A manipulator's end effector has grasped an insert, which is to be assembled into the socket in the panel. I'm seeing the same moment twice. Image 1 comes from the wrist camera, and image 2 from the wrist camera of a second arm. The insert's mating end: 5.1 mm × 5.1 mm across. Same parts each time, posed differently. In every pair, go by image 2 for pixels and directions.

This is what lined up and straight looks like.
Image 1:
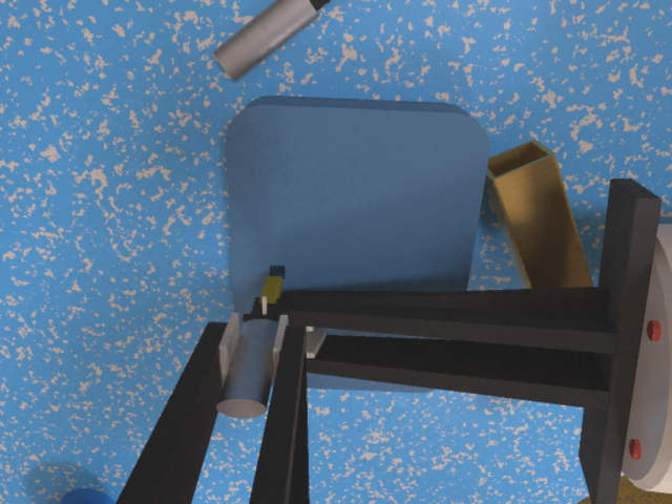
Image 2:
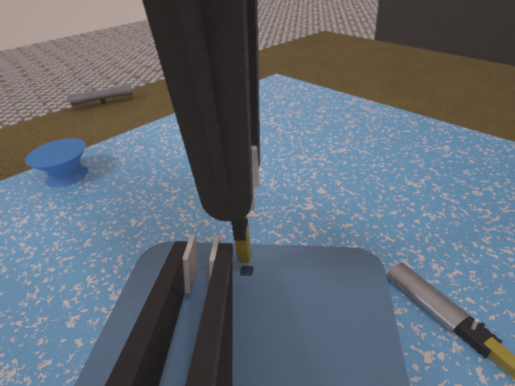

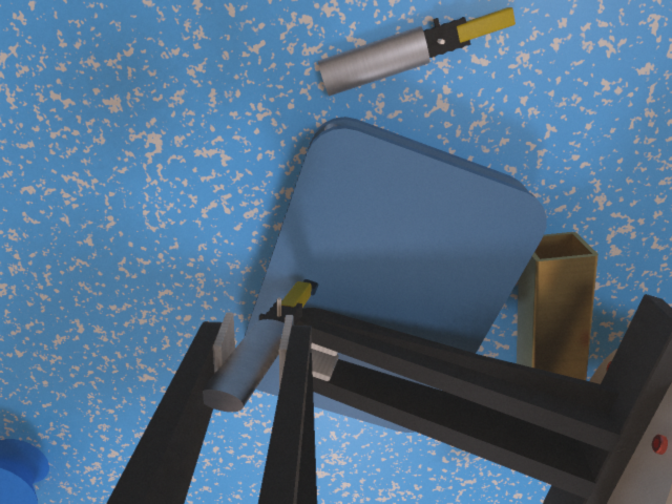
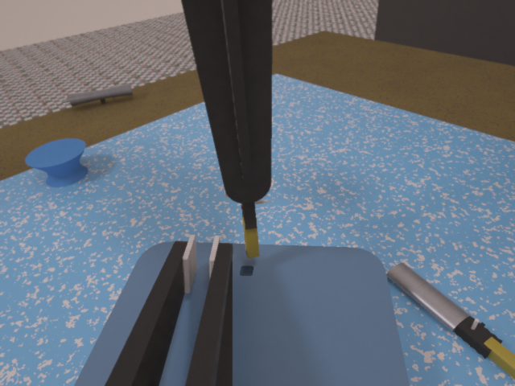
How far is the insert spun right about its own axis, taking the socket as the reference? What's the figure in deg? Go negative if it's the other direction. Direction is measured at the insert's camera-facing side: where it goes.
18
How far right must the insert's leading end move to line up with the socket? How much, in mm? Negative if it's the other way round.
-3
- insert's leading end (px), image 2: (252, 254)
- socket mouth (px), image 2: (246, 270)

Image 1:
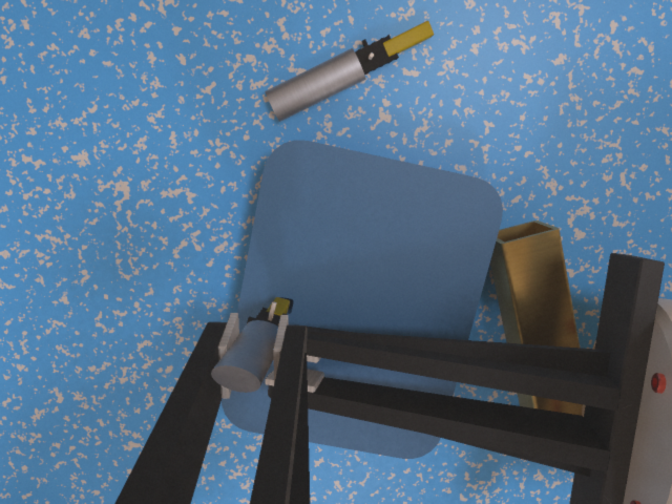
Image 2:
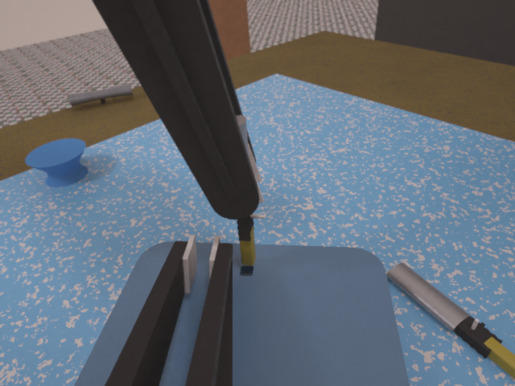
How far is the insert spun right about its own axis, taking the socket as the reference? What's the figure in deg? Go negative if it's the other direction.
-3
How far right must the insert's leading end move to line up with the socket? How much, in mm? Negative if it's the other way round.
-1
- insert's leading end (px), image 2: (248, 261)
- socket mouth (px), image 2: (246, 270)

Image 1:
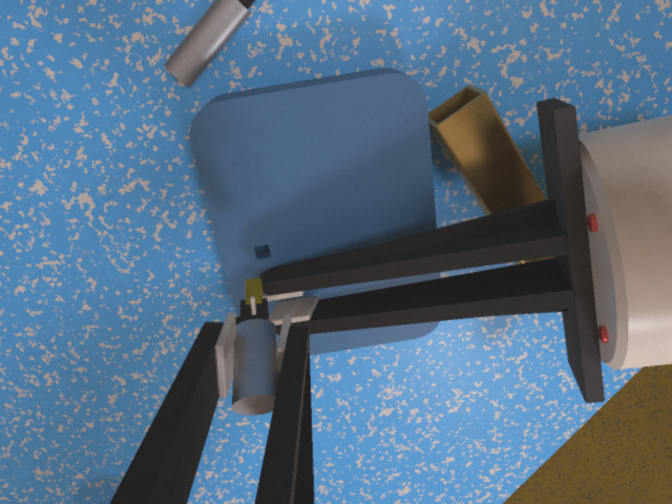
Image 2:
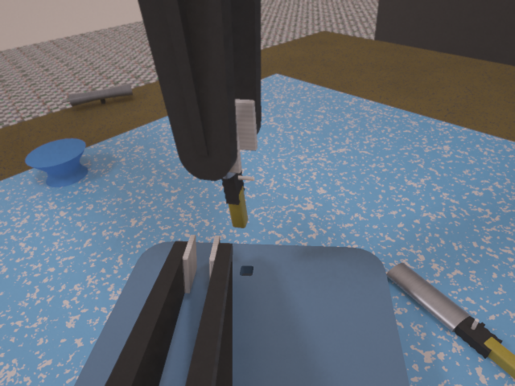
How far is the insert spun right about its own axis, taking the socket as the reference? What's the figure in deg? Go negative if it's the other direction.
-7
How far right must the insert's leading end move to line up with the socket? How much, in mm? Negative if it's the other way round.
0
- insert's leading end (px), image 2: (240, 223)
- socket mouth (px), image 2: (246, 270)
